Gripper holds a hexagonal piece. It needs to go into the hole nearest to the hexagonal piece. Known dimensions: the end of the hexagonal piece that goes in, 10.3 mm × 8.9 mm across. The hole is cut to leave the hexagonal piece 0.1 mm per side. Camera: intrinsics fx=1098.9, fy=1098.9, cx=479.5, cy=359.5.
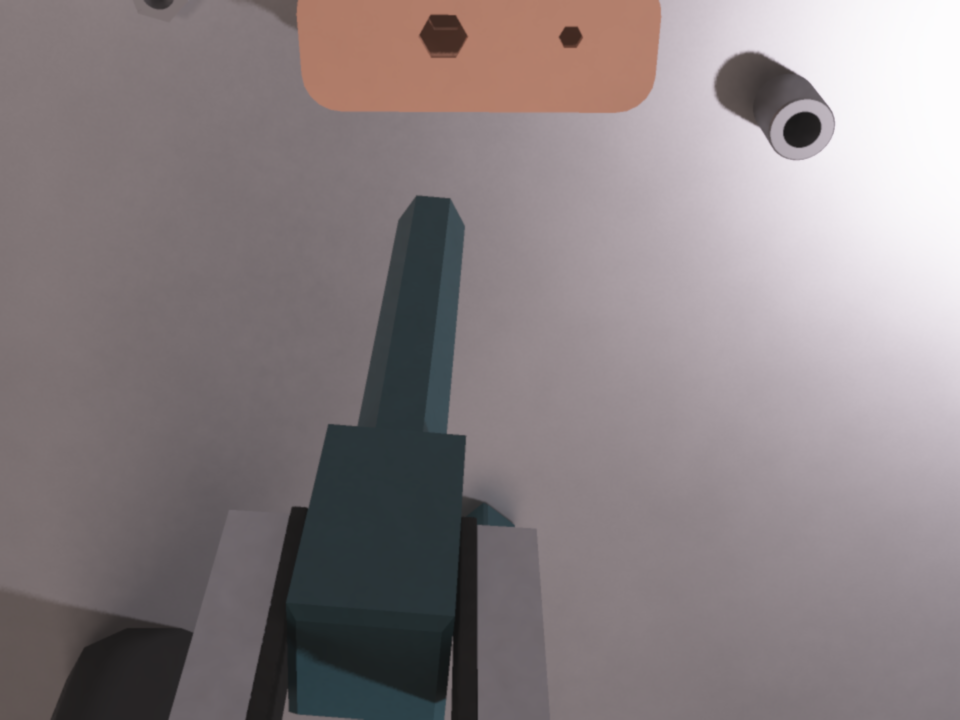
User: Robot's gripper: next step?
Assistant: Turn the hexagonal piece 4.4° counterclockwise, as seen from its back end. Move the hexagonal piece 0.6 mm left and 5.3 mm toward the camera. Then slide it straight in.

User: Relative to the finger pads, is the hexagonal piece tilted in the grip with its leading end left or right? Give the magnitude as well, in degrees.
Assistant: 1.8° right

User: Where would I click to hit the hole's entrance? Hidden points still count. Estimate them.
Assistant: [443, 36]

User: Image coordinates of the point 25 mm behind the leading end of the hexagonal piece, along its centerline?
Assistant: [419, 305]

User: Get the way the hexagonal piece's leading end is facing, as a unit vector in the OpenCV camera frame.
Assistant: [0.03, -0.56, 0.83]

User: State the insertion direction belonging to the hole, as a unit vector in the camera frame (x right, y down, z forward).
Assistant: [0.00, -0.54, 0.84]

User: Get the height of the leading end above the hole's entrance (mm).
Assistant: 79.5

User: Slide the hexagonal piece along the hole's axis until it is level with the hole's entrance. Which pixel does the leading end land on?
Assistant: [444, 61]

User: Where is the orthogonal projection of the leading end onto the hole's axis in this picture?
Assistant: [430, 189]

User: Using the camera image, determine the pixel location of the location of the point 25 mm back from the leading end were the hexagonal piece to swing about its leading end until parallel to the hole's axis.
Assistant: [425, 301]

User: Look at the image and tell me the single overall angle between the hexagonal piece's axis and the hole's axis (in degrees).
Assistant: 2.4
